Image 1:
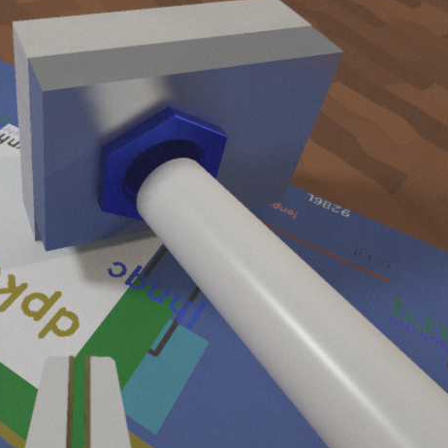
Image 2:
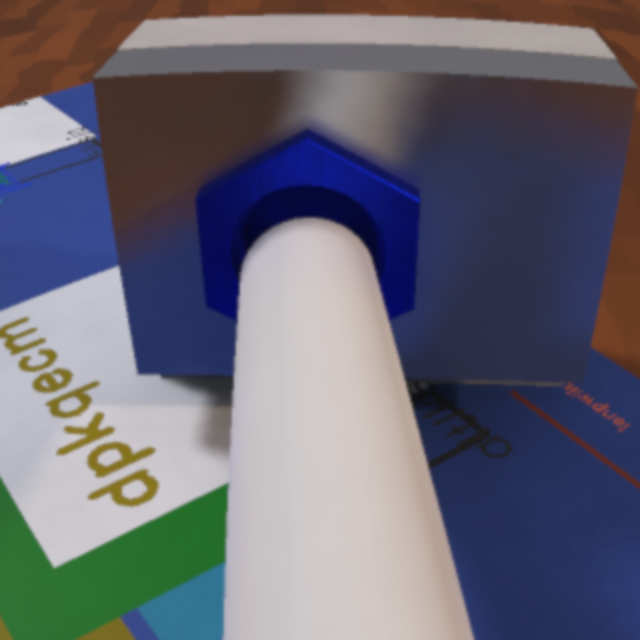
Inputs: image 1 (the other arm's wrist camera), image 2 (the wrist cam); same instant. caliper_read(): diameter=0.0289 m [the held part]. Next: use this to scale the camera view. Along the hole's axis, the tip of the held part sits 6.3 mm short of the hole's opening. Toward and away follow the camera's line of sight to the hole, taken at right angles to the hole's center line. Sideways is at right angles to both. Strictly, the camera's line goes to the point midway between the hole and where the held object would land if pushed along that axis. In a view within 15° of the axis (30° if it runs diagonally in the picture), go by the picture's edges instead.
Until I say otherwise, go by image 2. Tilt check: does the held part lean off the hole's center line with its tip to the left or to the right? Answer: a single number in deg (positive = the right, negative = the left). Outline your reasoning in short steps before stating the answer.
Tip at (307, 281)
50 mm back along its center line: (320, 400)
If it were straight, that would be at (287, 432)
The difference has a component of 27.5 px to the right
At about 5.94 px/mm, that's 27.5 / 5.94 = 4.6 mm
Its tail end leans asin(4.6 / 50) = 5° that way, so its tip points to the left
Answer: -5

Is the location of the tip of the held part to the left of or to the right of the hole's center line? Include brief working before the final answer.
Tip at (307, 281), hole at (307, 255)
Gap along the axis ≈ 6.3 mm
Pushed straight in, it lands at (309, 266)
Its miss has a component of 3.7 px to the right
Scale that way ≈ 4.55 px/mm
Offset = 3.7 / 4.55 = 0.8 mm
Answer: Right

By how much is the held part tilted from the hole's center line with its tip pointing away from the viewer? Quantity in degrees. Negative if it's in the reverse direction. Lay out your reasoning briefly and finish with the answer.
If it were straight, the held part would be seen about 31° from end-on
It's seen about 23° from end-on
Its tail end leans 31 - 23 = 8° toward the viewer, so its tip points away from the viewer
Answer: +8

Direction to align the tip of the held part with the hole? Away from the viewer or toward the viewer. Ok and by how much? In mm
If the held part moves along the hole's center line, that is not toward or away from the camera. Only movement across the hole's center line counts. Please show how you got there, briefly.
Image 2: tip at (307, 281), hole at (307, 255)
Image 1: tip at (170, 191), hole at (164, 175)
Let g be the gap along the axis, d the offset away from image 2's camera, and s the offset to the right in image 2
s ≈ 0.8 mm
In image 2 it looks 5.5 mm out along the axis: 0.49 g + 0.87 d = 5.5
In image 1 it looks 6.5 mm out along the axis: 0.76 g + 0.51 d + 0.4 s = 6.5
Solving: g = 6.3 mm, d = 2.8 mm
Answer: Toward, 2.8 mm
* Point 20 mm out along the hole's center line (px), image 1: (186, 212)
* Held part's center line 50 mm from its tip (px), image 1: (256, 282)
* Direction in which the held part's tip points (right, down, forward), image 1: [-0.41, -0.53, 0.74]
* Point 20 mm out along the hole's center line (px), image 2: (300, 304)
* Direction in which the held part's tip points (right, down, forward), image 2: [-0.12, -0.57, 0.81]
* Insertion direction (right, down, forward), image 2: [0.00, -0.68, 0.73]
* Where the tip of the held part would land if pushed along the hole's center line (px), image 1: (164, 180)

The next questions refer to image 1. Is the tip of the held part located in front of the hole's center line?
No

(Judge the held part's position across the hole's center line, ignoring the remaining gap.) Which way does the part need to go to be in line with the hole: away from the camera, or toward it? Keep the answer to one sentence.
It needs to go toward the camera.
